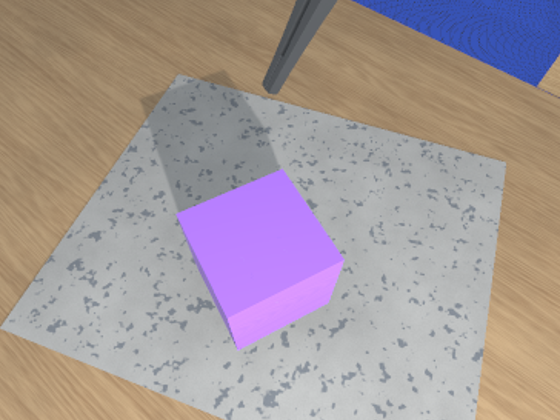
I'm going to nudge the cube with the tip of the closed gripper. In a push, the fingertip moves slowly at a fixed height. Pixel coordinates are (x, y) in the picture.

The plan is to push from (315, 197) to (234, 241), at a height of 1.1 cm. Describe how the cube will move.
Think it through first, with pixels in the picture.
In the picture, it goes mostly left.
The center of mass is at (259, 262). Projected to the push's height, it's at (260, 276).
The push's line passes above the center of mass.
Pushing left, above the center of mass, turns it counterclockwise.
Answer: It slides, and turns counterclockwise by about 35° (seen from above).
